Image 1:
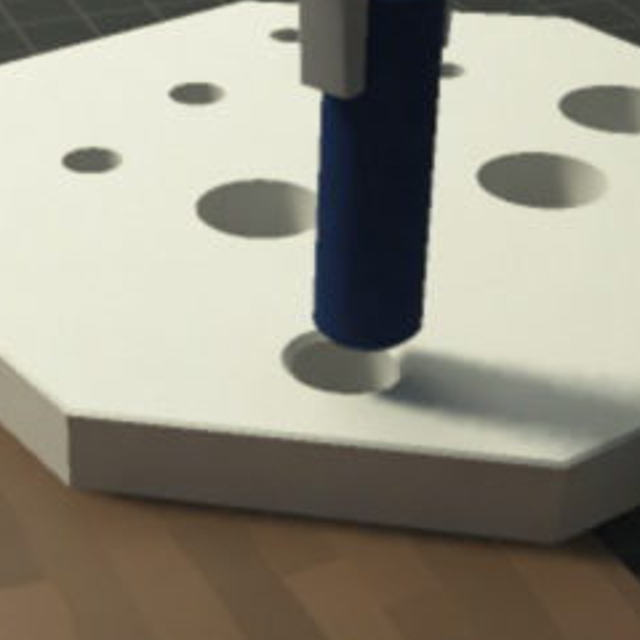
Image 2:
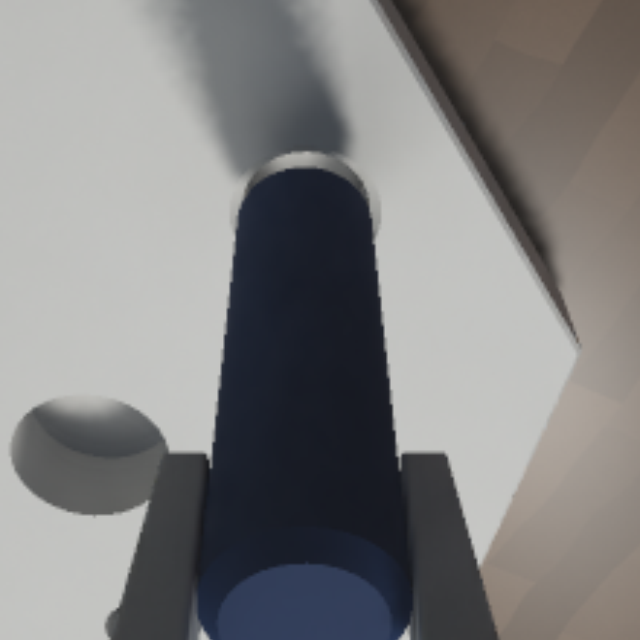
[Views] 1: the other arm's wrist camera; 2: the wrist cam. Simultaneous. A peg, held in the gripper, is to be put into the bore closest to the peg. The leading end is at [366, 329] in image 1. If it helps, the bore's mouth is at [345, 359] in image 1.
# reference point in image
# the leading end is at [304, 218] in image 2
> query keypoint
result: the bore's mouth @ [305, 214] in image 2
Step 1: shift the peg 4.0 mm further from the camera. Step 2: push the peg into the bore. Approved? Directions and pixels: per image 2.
Yes. It's already straight, so go ahead.
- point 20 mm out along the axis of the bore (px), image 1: [350, 260]
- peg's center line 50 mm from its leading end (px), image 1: [381, 62]
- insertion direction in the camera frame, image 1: [0.04, 0.87, 0.49]
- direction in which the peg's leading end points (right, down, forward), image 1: [0.04, 0.87, 0.50]
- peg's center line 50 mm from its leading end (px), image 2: [304, 484]
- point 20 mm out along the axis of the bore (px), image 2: [304, 292]
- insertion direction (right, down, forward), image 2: [0.01, -0.44, 0.90]
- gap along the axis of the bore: 7.8 mm
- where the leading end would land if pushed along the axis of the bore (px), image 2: [304, 191]
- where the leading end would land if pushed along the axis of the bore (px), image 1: [364, 367]
